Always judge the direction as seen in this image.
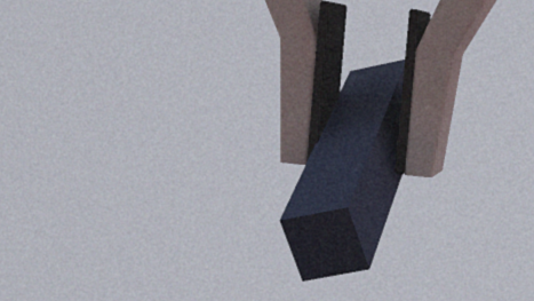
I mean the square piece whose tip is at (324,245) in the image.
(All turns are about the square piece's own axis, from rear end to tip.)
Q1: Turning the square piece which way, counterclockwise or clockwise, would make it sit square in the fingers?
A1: clockwise
